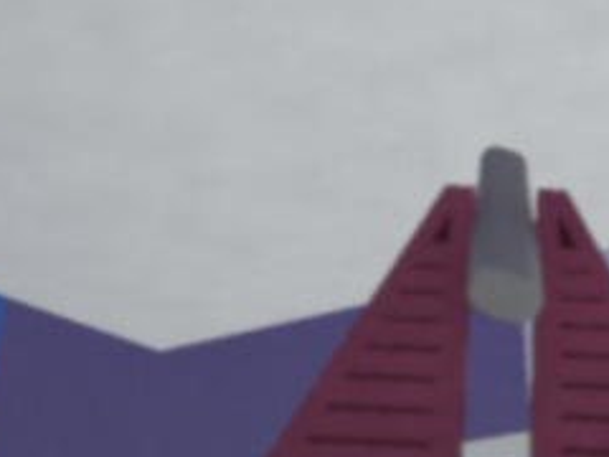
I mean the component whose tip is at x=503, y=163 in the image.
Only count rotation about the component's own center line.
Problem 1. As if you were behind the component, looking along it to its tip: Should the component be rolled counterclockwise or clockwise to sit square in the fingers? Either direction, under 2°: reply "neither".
Counterclockwise
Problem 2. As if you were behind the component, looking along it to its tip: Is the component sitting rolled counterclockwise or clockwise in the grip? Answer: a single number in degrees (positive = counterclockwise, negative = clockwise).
-16
